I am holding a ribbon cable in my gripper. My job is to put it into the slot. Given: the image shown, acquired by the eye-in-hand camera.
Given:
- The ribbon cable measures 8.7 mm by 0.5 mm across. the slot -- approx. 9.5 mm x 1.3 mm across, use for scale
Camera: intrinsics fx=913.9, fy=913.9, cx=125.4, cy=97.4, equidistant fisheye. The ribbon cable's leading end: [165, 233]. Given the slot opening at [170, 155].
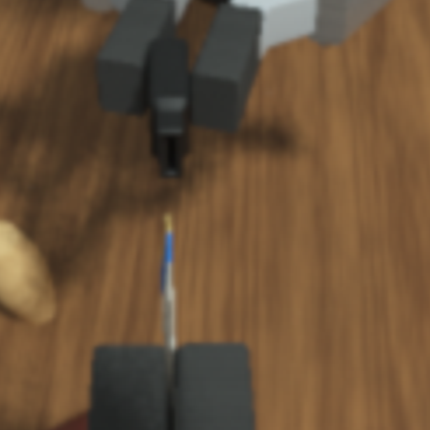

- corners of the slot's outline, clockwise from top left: [166, 137], [174, 137], [174, 173], [167, 173]
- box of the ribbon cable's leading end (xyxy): [160, 214, 169, 252]
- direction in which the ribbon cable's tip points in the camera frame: [0.01, -0.61, 0.79]
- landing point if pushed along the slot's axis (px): [163, 137]
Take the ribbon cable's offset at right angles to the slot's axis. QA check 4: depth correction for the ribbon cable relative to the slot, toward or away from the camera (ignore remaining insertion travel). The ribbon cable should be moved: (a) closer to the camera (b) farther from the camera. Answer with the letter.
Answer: b
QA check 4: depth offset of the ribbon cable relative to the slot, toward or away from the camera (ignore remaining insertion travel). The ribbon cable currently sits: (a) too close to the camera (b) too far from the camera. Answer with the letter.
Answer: a
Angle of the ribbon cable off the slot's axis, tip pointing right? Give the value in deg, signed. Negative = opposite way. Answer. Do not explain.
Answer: -1
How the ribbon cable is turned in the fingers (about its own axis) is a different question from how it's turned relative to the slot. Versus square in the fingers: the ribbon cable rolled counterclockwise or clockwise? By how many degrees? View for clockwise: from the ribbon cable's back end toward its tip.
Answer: 7° clockwise
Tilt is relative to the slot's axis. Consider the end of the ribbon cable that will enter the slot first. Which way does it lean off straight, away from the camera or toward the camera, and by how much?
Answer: Away from the camera, 7°
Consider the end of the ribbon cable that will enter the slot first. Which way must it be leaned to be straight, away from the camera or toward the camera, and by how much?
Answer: Toward the camera, 7°
